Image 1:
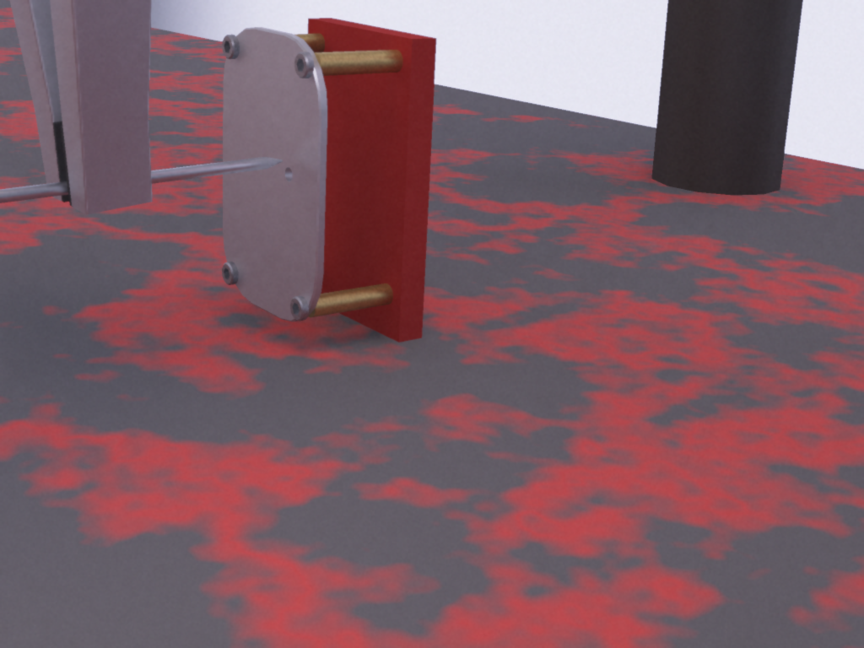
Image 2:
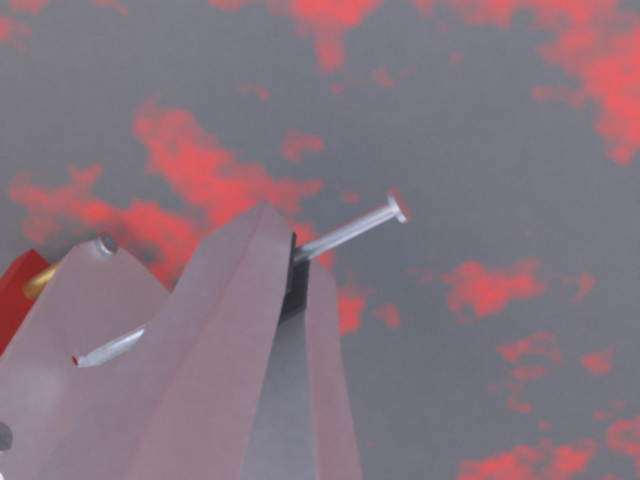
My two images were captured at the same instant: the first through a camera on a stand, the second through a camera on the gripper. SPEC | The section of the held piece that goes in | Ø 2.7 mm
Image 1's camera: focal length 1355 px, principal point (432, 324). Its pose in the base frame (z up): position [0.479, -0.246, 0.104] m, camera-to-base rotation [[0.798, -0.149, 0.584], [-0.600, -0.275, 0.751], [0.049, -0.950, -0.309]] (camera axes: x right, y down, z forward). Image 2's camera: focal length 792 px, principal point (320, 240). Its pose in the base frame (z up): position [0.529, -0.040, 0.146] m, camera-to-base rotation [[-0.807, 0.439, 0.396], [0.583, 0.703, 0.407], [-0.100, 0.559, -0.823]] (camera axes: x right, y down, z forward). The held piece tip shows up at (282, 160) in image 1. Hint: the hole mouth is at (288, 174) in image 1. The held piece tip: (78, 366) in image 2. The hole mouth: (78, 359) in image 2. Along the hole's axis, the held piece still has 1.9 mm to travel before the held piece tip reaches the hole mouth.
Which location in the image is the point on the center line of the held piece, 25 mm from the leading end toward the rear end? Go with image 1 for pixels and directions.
(177, 173)

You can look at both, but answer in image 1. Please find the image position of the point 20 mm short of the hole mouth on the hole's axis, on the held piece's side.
(208, 182)

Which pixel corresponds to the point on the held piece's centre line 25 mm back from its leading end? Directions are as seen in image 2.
(184, 313)

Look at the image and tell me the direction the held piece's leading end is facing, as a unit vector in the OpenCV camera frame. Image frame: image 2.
[-0.84, 0.43, 0.34]

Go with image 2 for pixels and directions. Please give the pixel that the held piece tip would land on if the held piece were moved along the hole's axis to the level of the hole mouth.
(71, 370)

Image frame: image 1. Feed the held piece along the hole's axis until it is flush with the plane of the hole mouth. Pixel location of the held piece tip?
(289, 160)

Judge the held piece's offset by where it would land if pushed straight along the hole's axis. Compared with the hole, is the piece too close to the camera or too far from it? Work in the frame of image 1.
Too close

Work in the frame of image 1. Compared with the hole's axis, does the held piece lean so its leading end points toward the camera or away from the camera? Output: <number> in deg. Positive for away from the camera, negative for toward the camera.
-3.5

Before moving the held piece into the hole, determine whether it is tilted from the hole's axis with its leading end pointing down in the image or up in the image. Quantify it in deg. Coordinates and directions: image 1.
1.7° up

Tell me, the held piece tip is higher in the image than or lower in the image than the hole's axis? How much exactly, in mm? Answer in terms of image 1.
3 mm higher
